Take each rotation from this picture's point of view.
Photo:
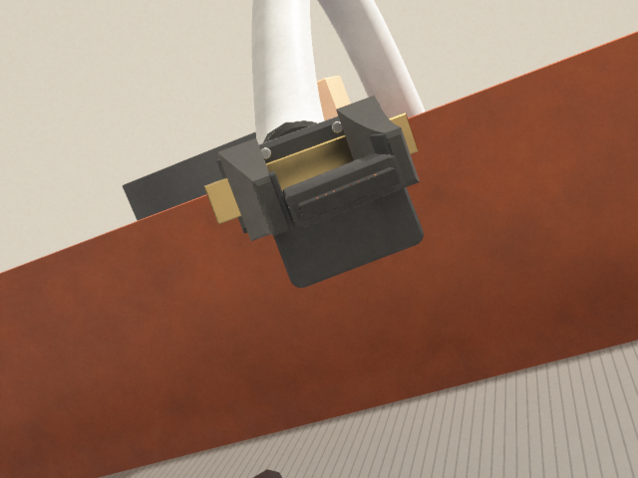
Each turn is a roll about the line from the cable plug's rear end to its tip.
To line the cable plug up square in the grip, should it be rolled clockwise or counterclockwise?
Clockwise
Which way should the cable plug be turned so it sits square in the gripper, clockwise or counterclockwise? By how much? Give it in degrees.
2 deg clockwise
